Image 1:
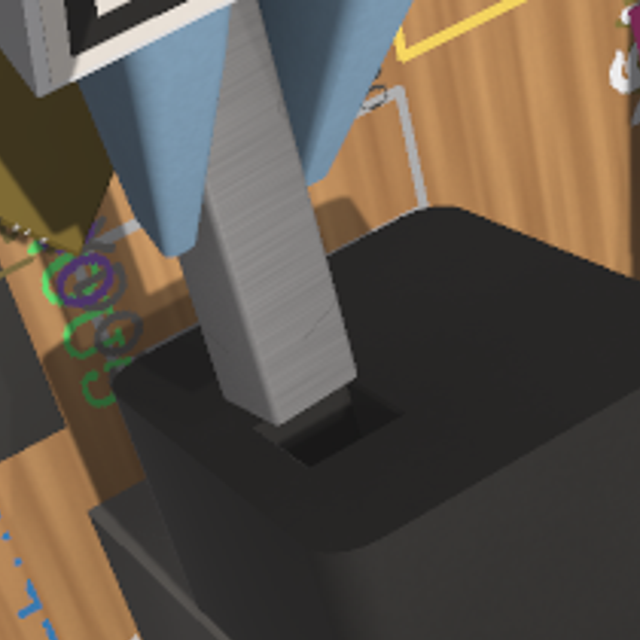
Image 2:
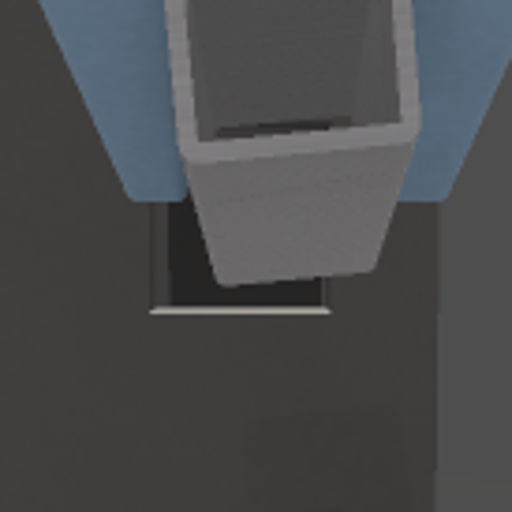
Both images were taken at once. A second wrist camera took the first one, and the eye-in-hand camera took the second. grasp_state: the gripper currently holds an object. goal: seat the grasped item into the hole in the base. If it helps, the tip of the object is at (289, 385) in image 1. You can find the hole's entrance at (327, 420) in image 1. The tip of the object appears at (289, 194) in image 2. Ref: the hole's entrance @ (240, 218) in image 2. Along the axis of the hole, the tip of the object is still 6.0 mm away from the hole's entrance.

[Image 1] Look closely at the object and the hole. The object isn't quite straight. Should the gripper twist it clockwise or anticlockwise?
clockwise

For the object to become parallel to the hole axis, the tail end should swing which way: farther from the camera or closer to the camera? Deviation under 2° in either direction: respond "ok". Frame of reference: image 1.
ok

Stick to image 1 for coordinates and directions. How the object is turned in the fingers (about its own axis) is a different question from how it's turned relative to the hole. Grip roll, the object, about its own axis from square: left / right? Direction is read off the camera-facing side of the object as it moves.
Right

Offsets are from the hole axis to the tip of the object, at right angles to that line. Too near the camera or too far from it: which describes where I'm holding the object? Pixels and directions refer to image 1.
Too near the camera.

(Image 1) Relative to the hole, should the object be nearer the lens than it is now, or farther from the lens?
Farther
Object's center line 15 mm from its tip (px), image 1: (246, 243)
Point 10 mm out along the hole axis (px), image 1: (302, 332)
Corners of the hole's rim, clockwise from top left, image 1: (256, 427), (345, 378), (401, 413), (309, 465)
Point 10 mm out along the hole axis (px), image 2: (237, 198)
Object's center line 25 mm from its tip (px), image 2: (289, 131)
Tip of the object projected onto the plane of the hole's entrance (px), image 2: (289, 206)
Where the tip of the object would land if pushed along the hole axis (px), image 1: (305, 437)
